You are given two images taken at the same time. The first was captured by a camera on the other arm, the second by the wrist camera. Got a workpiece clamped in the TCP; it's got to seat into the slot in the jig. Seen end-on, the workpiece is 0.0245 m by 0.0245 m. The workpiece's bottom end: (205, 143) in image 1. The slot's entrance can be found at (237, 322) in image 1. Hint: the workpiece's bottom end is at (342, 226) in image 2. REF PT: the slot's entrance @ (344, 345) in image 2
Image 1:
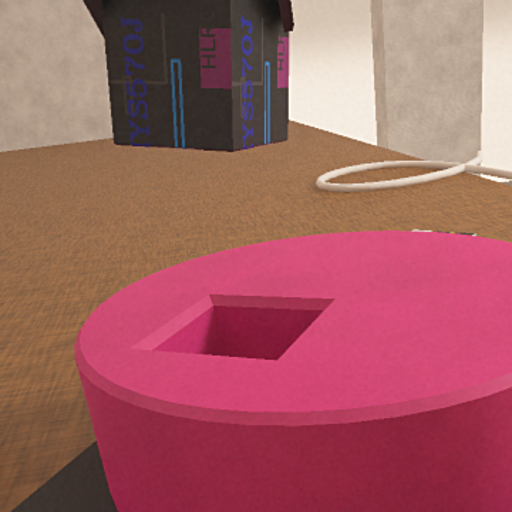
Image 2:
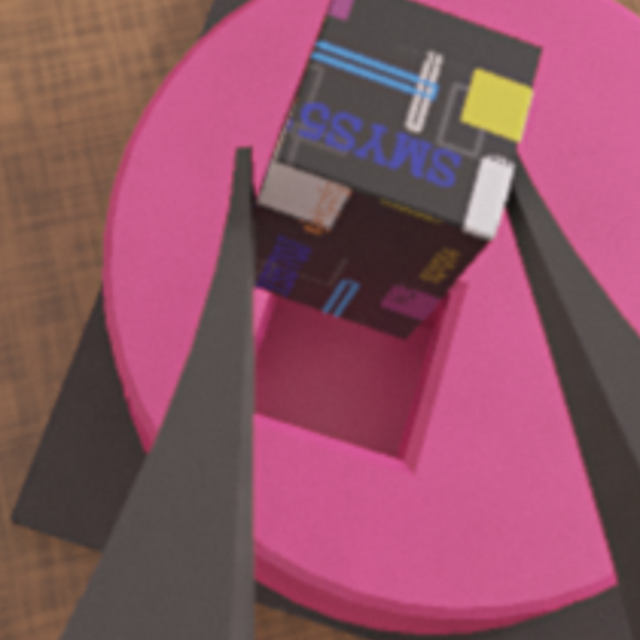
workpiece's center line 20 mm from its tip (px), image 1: (201, 26)
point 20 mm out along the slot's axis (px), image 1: (223, 225)
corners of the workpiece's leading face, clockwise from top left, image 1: (113, 145), (183, 135), (288, 141), (233, 152)
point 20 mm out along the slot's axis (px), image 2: (355, 310)
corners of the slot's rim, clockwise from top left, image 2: (287, 237), (453, 290), (405, 459), (230, 403)
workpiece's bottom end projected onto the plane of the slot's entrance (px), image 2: (326, 298)
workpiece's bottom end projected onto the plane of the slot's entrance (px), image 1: (230, 310)
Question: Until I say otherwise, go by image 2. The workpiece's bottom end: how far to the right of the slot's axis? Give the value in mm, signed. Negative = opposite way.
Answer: -4.6
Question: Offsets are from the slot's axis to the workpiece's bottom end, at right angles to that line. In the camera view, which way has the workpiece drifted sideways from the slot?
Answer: To the left
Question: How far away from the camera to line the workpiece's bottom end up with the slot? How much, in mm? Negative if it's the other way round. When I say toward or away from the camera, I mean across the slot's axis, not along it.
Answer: -6.4
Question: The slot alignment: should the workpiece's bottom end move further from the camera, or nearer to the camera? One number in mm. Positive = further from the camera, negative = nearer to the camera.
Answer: -6.4
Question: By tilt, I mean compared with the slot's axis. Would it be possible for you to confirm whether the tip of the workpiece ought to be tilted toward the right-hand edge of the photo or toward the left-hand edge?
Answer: It ought to be tilted toward the right-hand edge.
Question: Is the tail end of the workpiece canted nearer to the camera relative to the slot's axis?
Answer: no
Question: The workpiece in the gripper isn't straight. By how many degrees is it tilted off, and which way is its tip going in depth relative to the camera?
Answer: 2.8°, tip toward the camera
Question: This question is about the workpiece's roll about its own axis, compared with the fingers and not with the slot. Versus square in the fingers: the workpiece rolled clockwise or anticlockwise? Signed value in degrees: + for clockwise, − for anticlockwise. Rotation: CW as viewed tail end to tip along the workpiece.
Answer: 20.9
